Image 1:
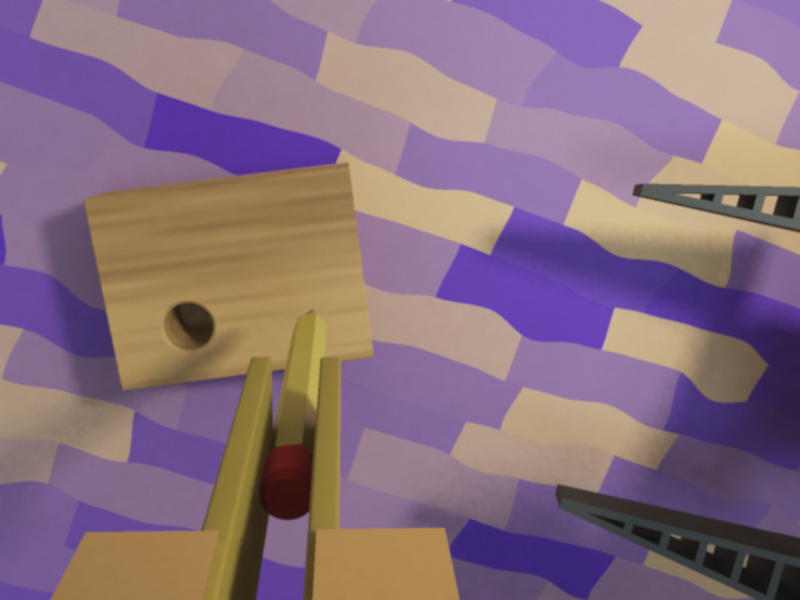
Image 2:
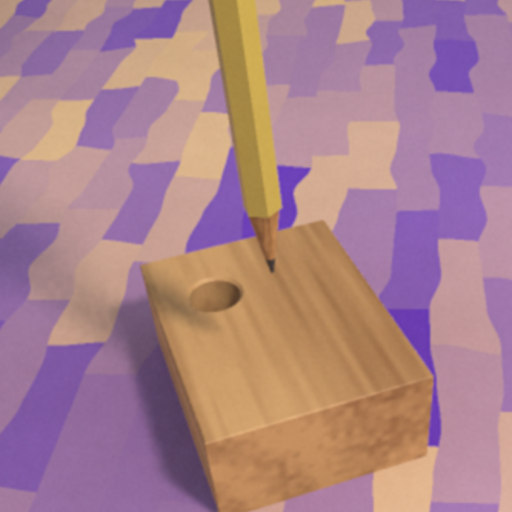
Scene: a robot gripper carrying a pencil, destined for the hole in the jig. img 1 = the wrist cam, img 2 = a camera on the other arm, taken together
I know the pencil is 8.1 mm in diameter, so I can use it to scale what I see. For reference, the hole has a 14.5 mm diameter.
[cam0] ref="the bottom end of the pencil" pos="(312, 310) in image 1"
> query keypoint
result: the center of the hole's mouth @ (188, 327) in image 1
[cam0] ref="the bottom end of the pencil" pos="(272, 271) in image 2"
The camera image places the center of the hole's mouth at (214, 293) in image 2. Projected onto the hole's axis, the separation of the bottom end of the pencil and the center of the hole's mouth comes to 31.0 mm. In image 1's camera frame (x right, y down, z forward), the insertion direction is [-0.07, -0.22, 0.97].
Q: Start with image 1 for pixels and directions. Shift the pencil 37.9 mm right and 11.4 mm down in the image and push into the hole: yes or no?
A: No. That move goes the wrong way. Swing the pencil's tail end 2° up in the image, pivoting on its leading end. Shift the pencil 37.9 mm left and 11.4 mm down in the image. Then guide it straight in.
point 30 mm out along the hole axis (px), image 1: (166, 355)
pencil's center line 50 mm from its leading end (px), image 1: (303, 375)
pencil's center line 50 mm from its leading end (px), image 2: (236, 31)
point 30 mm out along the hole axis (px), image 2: (197, 196)
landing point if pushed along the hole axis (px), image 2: (282, 376)
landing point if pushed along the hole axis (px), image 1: (316, 287)
